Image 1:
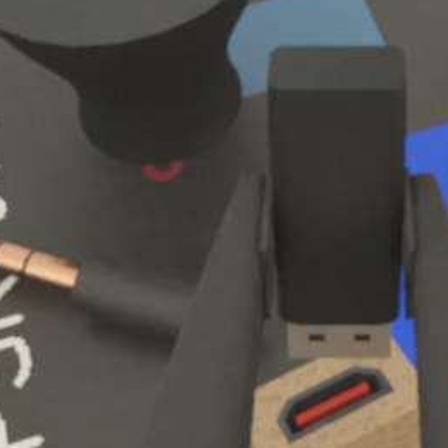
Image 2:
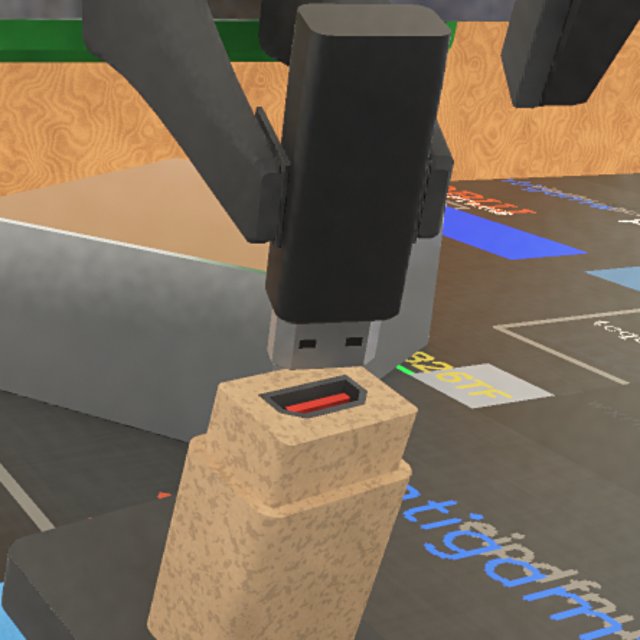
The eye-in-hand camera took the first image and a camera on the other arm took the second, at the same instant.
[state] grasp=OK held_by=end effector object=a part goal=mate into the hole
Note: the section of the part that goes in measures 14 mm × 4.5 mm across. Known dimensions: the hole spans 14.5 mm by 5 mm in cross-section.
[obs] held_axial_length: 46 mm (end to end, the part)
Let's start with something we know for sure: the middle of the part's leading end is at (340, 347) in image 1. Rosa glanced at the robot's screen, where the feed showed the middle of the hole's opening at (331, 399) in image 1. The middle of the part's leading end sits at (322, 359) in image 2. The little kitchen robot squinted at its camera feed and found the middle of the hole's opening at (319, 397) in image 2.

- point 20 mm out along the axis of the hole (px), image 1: (306, 307)
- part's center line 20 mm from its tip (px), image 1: (338, 238)
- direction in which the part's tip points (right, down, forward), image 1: [0.00, 0.80, 0.60]
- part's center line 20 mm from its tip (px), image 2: (342, 226)
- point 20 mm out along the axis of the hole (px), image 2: (357, 268)
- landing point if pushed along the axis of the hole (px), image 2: (308, 408)
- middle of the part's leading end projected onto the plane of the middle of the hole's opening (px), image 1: (348, 381)
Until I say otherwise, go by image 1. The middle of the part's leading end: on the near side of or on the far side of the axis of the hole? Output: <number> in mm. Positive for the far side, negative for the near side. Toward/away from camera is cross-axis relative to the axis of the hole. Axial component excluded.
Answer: 2.3
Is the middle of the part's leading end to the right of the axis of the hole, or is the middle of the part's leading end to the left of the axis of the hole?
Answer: right
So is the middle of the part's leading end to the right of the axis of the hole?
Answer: yes
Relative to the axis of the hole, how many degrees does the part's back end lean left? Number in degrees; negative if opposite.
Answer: -10
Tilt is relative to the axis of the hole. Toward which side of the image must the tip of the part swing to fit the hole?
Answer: Right
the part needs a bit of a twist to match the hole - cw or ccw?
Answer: ccw
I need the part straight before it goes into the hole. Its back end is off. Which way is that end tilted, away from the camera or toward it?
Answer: Away from the camera.
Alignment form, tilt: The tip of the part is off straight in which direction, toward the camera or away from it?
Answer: The tip is off straight by 3° toward the camera.
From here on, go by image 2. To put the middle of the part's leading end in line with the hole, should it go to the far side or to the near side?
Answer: far side
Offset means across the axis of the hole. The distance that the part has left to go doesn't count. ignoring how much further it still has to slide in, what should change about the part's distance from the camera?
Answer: make it farther
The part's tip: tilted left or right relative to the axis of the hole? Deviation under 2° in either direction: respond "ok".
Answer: right
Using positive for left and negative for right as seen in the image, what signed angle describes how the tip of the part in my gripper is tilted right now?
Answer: -6°
